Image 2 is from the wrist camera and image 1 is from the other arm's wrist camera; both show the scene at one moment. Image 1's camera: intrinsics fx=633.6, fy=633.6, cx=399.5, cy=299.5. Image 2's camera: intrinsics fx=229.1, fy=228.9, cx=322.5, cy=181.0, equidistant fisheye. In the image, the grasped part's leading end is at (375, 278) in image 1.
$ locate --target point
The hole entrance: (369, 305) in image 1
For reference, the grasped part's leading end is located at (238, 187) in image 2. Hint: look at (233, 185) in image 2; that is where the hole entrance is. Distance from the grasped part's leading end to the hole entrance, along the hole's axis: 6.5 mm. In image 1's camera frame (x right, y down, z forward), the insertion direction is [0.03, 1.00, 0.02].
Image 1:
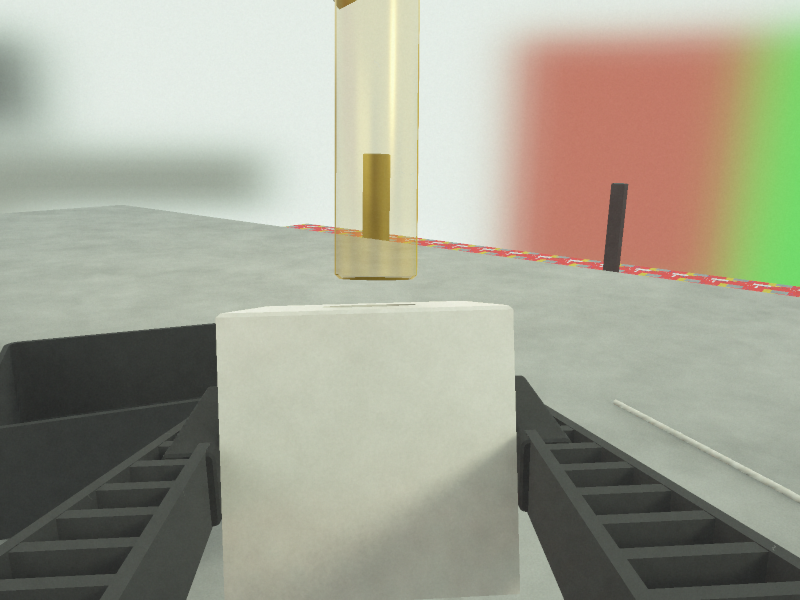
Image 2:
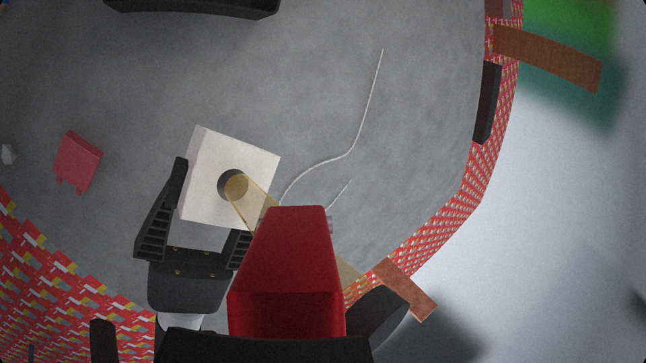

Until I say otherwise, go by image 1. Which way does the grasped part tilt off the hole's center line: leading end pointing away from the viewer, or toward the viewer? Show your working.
If it were straight, the grasped part would be seen about 91° from end-on
It's seen about 88° from end-on
Its back end leans 91 - 88 = 3° toward the viewer, so its leading end points away from the viewer
So: Away
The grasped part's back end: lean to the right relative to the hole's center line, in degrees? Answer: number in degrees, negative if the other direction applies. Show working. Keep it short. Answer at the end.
Leading end at (375, 278)
50 mm back along its center line: (377, 67)
If it were straight, that would be at (370, 71)
The difference has a component of 6.9 px to the right
At about 4.19 px/mm, that's 6.9 / 4.19 = 1.6 mm
Its back end leans asin(1.6 / 50) = 2° that way, so its leading end points to the left
So: 2
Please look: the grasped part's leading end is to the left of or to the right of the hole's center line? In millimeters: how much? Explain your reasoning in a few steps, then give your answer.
Leading end at (375, 278), hole at (369, 305)
Gap along the axis ≈ 6.5 mm
Pushed straight in, it lands at (376, 305)
Its miss has a component of 7.3 px to the right
Scale that way ≈ 4.14 px/mm
Offset = 7.3 / 4.14 = 1.8 mm
So: 1.8 mm right
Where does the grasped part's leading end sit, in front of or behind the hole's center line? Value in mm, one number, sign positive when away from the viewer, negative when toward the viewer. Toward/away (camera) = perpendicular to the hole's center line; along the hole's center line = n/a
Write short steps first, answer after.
Image 1: leading end at (375, 278), hole at (369, 305)
Image 2: leading end at (238, 187), hole at (233, 185)
Let g be the gap along the axis, d the offset away from image 1's camera, and s the offset to the right in image 1
s ≈ 1.8 mm
In image 1 it looks 6.5 mm out along the axis: 1.0 g + 0.02 d = 6.5
In image 2 it looks -1.5 mm across the axis (down is positive): -0.88 d - 0.48 s = -1.5
Solving: g = 6.5 mm, d = 0.7 mm
So: 0.7
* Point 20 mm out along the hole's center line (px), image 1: (367, 222)
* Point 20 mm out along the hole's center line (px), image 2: (242, 195)
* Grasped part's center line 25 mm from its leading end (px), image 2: (252, 204)
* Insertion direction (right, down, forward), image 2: [-0.61, -0.28, 0.74]
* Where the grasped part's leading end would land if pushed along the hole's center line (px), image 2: (235, 185)
